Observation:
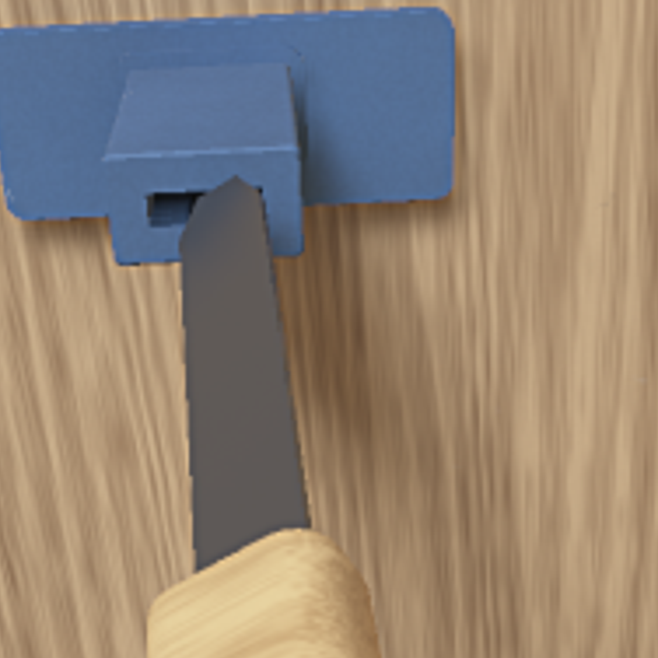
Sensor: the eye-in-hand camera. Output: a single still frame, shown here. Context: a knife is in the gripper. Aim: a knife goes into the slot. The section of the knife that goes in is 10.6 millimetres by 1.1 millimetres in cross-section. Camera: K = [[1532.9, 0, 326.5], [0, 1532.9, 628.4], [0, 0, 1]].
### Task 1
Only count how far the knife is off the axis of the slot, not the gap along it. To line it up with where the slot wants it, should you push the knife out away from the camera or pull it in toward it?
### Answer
Push out
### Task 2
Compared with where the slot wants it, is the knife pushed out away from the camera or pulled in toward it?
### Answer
Pulled in
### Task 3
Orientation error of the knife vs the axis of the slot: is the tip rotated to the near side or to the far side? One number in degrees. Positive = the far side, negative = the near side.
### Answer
-9
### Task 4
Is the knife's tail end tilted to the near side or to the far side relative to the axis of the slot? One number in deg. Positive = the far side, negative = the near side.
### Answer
9
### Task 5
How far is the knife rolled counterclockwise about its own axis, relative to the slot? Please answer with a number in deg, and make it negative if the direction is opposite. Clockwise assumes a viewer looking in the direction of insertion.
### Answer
29
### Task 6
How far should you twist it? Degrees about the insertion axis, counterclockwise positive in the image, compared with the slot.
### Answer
-29
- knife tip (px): (218, 188)
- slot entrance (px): (205, 207)
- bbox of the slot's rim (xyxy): [145, 187, 264, 227]
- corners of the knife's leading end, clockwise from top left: (198, 198), (235, 175), (238, 179), (201, 201)
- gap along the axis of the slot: 1 mm
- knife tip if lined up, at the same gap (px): (205, 209)
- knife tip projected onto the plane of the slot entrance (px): (218, 186)
